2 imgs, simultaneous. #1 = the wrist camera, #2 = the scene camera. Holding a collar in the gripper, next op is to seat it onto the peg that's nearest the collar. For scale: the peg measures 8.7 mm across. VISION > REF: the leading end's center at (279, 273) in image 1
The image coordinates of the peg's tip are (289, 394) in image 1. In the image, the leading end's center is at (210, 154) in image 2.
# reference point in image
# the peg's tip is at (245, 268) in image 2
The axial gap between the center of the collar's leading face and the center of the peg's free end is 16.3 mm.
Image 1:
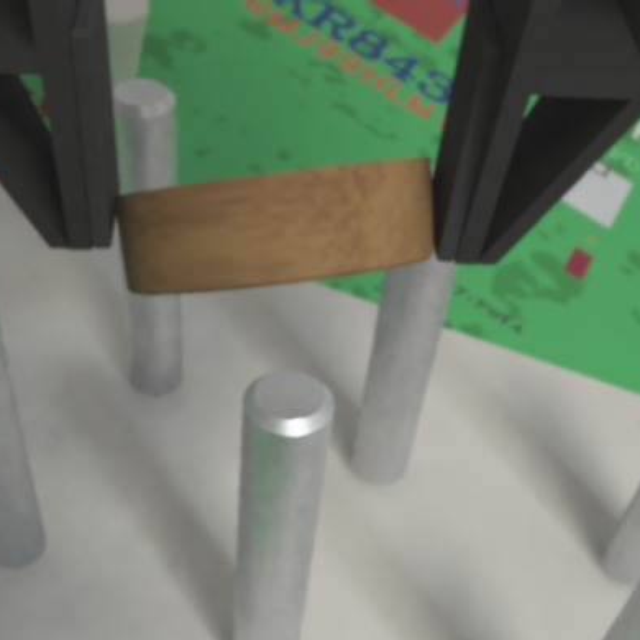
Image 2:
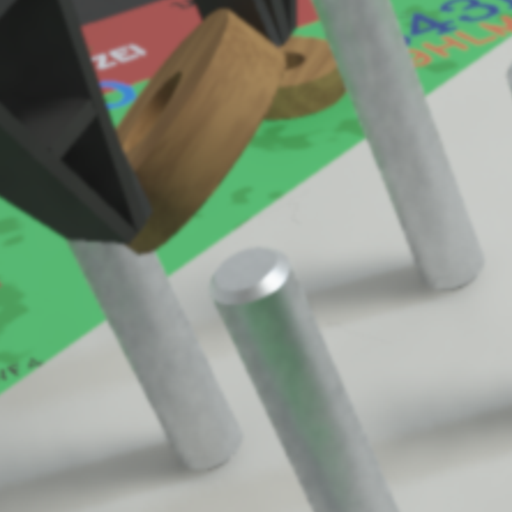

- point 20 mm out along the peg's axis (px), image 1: (307, 201)
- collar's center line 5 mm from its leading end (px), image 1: (272, 204)
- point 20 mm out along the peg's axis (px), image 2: (173, 109)
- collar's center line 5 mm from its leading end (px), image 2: (168, 123)
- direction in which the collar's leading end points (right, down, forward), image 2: [0.76, 0.54, 0.36]
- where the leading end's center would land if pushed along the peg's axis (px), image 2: (269, 284)
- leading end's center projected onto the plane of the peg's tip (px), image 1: (268, 424)
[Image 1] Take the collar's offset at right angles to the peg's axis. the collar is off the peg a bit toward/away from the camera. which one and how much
toward, 4.1 mm
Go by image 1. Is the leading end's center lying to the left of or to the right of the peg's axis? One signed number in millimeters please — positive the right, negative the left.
-1.7
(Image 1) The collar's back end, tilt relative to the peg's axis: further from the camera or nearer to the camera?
further
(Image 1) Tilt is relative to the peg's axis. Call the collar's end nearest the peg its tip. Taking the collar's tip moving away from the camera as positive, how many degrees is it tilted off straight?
-32°
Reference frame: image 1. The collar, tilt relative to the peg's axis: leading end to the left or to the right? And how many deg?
right, 11°
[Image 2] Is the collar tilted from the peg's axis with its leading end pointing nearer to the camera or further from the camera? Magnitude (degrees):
nearer, 18°
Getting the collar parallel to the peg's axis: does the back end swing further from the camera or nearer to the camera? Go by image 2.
nearer
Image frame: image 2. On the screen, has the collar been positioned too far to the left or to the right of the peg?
It has been positioned too far to the right.
